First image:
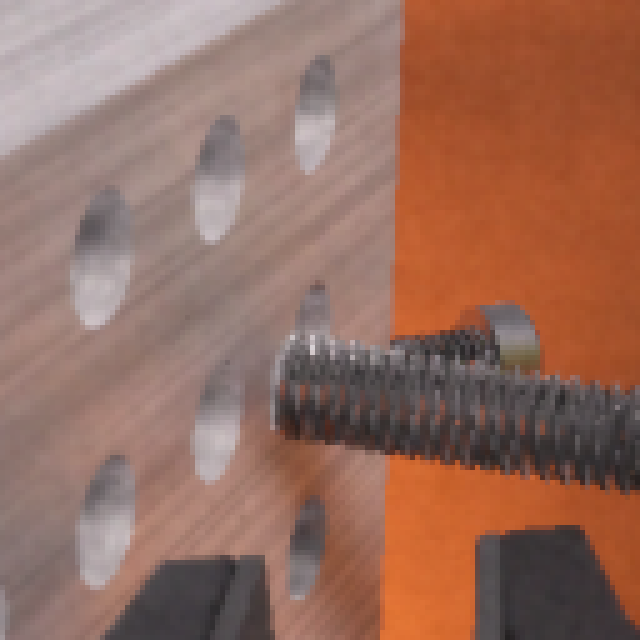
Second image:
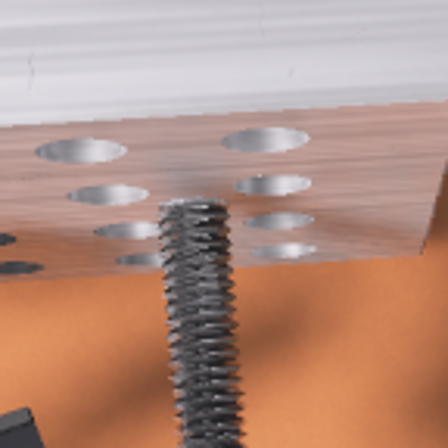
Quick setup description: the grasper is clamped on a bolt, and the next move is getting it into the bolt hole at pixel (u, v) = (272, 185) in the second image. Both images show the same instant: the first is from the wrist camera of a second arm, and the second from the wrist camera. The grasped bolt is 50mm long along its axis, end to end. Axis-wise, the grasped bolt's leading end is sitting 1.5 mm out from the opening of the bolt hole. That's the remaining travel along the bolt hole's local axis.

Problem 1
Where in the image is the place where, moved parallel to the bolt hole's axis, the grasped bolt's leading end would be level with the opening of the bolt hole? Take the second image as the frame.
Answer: (191, 190)

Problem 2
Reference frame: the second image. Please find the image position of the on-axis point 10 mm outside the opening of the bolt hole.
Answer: (279, 277)

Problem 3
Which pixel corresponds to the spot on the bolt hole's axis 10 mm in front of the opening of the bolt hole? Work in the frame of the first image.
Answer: (437, 359)

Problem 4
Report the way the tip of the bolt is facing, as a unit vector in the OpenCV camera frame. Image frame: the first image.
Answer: [-0.97, -0.16, 0.15]

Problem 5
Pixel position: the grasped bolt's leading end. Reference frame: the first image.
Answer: (287, 384)

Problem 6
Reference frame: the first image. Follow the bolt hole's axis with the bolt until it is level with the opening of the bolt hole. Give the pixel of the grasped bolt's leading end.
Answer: (267, 380)

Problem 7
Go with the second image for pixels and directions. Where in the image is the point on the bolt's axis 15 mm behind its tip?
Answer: (203, 343)

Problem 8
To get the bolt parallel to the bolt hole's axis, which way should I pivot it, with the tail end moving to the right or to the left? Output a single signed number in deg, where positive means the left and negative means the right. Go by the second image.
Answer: 1

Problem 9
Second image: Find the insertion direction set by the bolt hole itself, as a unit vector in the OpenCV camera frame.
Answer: [-0.08, -1.00, 0.05]

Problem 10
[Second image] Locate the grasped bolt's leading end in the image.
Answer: (192, 204)

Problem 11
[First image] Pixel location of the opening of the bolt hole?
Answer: (311, 338)

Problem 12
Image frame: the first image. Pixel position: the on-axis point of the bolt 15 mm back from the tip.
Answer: (486, 417)
